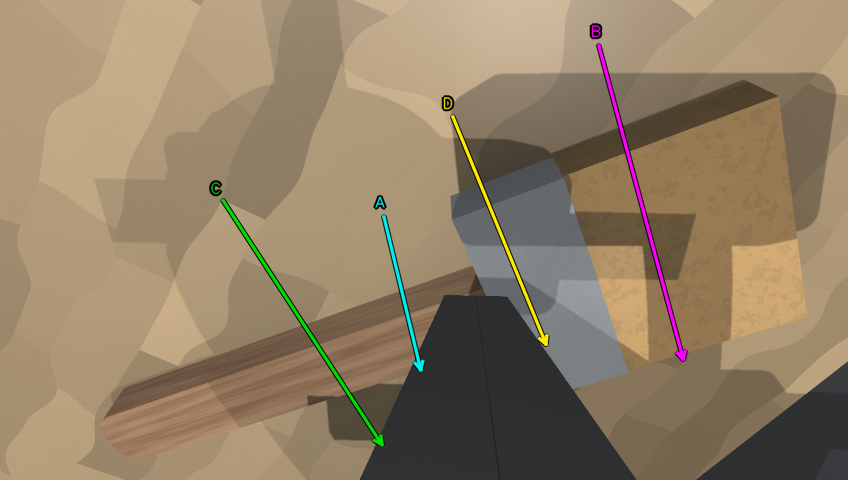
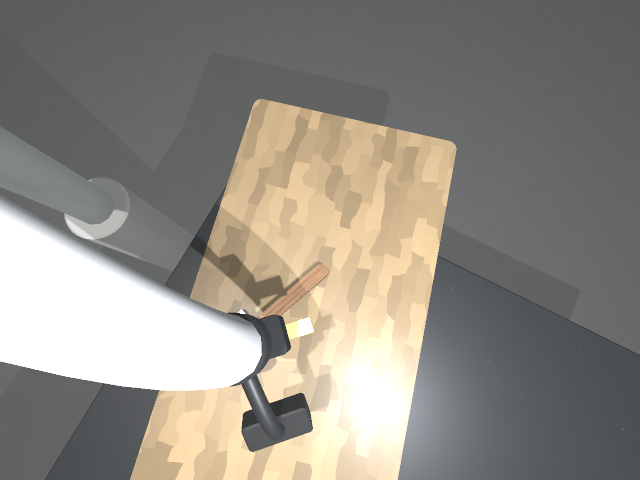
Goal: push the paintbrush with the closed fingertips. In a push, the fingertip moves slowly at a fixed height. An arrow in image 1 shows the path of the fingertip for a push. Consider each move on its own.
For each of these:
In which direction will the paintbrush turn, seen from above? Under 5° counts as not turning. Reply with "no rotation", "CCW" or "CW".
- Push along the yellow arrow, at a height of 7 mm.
CW
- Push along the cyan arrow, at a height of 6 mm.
CCW
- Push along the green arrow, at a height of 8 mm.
CCW
